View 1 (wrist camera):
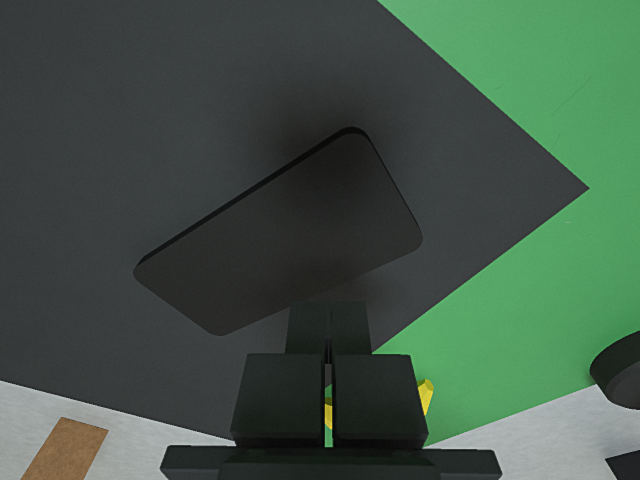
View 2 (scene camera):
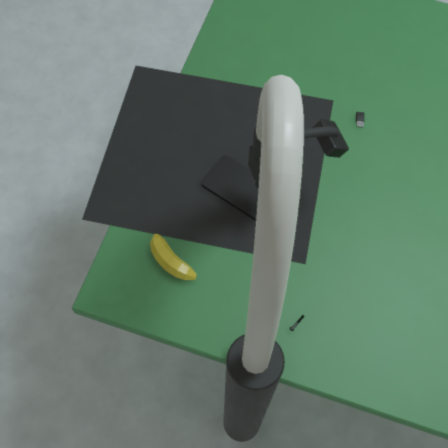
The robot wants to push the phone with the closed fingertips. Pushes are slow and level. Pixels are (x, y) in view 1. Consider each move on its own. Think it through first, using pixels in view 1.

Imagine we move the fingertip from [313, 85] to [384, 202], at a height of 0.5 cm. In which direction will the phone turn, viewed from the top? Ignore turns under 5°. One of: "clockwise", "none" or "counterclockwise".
Center of mass: [271, 254]
Looking along the push, its line passes 6.9 cm left of the center of mass.
Pushing on the left turns it clockwise.
Answer: clockwise

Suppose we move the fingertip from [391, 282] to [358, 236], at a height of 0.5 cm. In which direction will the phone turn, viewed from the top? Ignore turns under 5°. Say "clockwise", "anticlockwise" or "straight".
Center of mass: [271, 254]
Looking along the push, its line passes 4.8 cm right of the center of mass.
Pushing on the right turns it counterclockwise.
Answer: anticlockwise

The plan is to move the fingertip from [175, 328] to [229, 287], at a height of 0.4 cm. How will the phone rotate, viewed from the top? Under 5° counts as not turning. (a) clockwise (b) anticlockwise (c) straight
Center of mass: [271, 254]
Looking along the push, its line passes 0.1 cm right of the center of mass.
That leaves almost no lever to turn it.
Answer: c

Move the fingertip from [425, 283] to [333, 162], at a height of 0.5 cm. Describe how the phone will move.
Center of mass: [271, 254]
Looking along the push, its line passes 6.0 cm right of the center of mass.
Pushing on the right turns it counterclockwise.
Answer: It slides, and turns counterclockwise by about 40° (seen from above).

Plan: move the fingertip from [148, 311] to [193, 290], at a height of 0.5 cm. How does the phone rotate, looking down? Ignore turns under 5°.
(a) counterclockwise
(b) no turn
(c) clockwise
Center of mass: [271, 254]
Looking along the push, its line passes 0.1 cm left of the center of mass.
That leaves almost no lever to turn it.
Answer: b

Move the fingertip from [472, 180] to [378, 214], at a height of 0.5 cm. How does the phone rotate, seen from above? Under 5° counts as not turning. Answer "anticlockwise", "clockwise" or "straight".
Center of mass: [271, 254]
The line of the push goes through the center of mass.
That leaves almost no lever to turn it.
Answer: straight

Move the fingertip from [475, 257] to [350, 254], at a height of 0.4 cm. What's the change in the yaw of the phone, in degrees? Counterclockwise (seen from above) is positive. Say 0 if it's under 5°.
Center of mass: [271, 254]
Looking along the push, its line passes 0.2 cm right of the center of mass.
The fingertip meets that side 55° from head-on, so it slides along it, and the force ends up right of the center of mass.
That turns it counterclockwise.
Answer: 16

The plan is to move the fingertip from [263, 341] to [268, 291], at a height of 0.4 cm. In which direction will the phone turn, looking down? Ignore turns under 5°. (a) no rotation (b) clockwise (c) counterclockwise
Center of mass: [271, 254]
The line of the push goes through the center of mass.
The fingertip meets that side 43° from head-on, so it slides along it, and the force ends up left of the center of mass.
That turns it clockwise.
Answer: b
